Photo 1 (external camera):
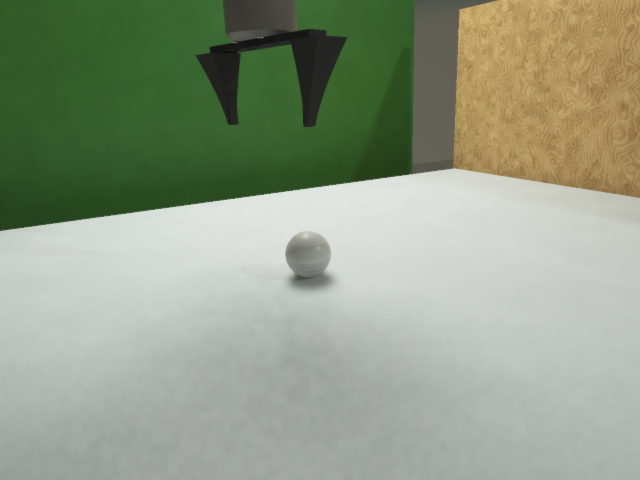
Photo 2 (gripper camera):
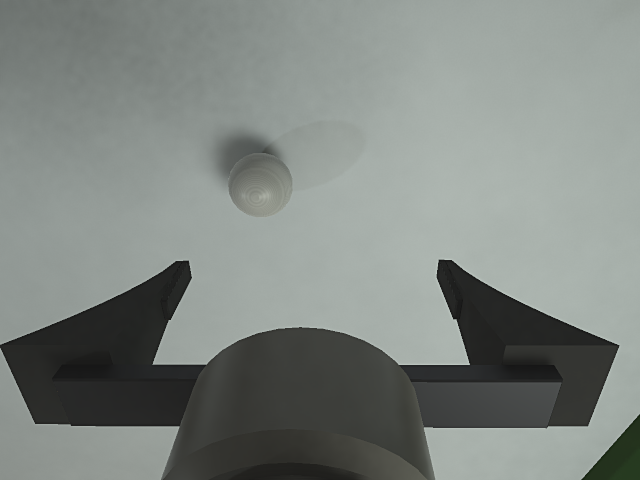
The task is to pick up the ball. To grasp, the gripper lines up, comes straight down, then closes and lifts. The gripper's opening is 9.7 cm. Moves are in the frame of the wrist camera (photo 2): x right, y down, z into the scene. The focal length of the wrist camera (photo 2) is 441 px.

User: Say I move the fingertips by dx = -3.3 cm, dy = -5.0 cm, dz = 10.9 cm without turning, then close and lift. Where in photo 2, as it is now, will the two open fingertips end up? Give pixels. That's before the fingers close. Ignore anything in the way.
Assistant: (188, 180) and (339, 179)

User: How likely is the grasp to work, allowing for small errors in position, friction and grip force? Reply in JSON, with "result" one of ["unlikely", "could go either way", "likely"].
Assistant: {"result": "likely"}
